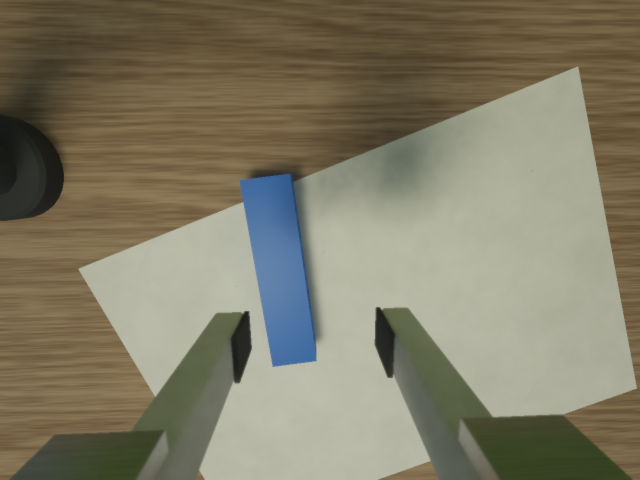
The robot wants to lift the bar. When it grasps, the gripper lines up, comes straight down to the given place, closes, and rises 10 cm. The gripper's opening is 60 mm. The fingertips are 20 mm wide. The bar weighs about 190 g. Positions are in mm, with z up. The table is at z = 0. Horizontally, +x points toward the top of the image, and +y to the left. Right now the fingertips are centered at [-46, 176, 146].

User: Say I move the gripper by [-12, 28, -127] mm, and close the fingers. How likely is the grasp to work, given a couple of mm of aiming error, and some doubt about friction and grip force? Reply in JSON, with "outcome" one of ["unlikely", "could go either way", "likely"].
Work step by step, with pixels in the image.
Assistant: Open fingertips: [249, 272] and [314, 271]
Their height above the table: 19 mm
Way in: clear.
The fingers overlap it by 9 mm from their tips.
Width at the pads: 44 mm
Once gripped, the pads press on it about 5° from head-on.
Weight: about 190 g
Center of mass: [282, 272], 2 mm horizontally from the middle of where it's gripped
The pads can hold that.
Answer: {"outcome": "likely"}

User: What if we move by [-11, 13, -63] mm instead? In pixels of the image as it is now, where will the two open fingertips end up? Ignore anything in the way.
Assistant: [251, 299] and [337, 297]

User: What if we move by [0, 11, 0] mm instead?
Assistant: [228, 330] and [353, 326]

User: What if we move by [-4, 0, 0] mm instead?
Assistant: [251, 337] and [374, 333]

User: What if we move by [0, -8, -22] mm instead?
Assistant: [274, 309] and [380, 306]
